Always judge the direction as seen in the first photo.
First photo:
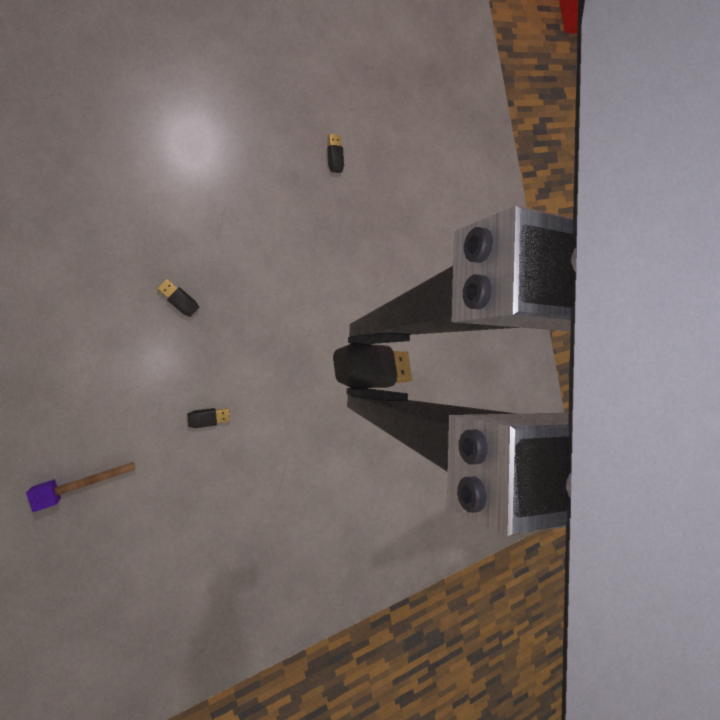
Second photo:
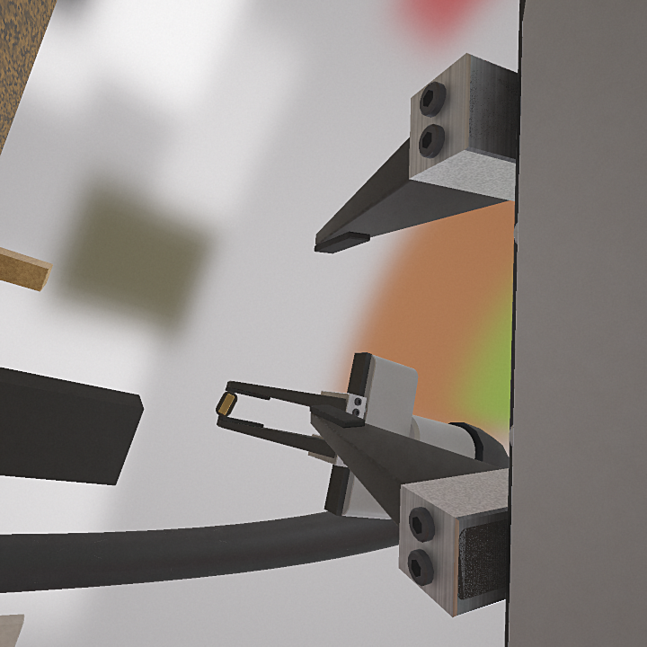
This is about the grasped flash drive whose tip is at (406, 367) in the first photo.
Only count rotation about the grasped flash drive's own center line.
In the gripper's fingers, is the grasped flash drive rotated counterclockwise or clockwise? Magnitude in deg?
13.6° counterclockwise
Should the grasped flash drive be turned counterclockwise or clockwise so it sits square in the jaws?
Clockwise
